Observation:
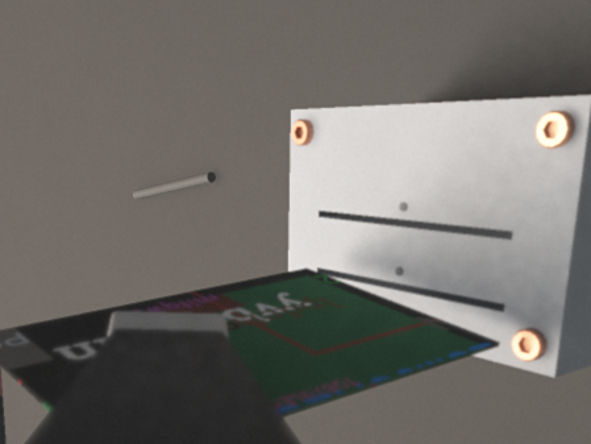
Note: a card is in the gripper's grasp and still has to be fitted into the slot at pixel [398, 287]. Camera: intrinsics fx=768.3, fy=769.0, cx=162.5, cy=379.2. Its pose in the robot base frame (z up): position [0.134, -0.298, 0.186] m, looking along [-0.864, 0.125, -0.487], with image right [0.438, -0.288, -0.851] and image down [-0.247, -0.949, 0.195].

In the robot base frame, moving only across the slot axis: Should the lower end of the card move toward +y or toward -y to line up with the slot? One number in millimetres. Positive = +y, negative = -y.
+4
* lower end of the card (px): [392, 302]
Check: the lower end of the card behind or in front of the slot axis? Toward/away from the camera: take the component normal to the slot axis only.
in front
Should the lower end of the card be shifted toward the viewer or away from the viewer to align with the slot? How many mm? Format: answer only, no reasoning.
5 mm away
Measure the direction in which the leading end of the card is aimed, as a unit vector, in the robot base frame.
[-0.01, 0.03, -1.00]
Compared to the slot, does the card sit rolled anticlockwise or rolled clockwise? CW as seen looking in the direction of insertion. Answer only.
clockwise
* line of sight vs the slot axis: 43°
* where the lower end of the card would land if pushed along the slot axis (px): [416, 297]
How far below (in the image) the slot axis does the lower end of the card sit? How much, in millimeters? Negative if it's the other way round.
+3
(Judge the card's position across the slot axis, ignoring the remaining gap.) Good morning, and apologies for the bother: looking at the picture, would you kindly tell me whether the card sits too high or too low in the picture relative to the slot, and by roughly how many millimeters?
Too low, by 3 mm
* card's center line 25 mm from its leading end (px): [307, 323]
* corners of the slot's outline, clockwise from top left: [318, 267], [501, 303], [501, 311], [318, 274]
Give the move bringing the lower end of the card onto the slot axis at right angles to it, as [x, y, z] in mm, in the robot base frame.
[-3.9, 3.9, 0.0]
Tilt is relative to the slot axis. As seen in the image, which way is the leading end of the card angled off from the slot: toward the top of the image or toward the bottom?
top
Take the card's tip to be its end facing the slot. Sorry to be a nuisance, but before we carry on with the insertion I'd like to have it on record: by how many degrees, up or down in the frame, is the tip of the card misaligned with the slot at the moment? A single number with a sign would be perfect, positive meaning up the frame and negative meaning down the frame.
+2°
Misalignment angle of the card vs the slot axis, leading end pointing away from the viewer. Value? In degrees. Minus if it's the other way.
+1
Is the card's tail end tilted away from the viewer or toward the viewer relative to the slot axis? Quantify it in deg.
1° toward
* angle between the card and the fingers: 56°
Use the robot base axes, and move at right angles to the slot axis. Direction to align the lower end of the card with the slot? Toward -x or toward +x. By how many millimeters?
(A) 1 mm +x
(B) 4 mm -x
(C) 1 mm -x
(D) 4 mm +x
B
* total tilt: 2°
